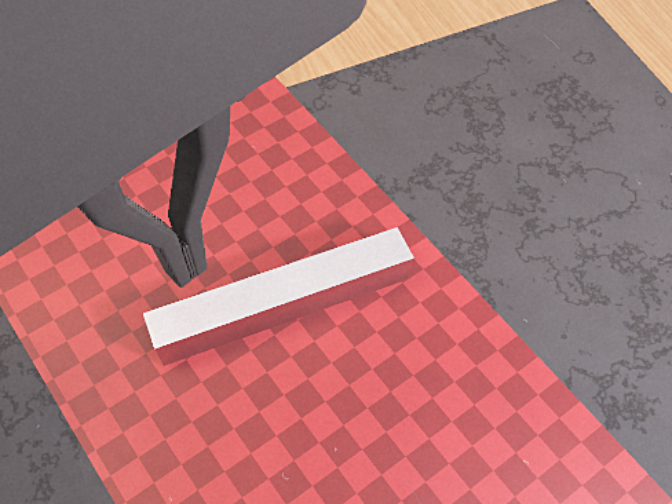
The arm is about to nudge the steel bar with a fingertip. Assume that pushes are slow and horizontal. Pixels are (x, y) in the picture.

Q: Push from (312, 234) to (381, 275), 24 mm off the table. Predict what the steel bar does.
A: It slides, and turns clockwise by about 20° (seen from above).
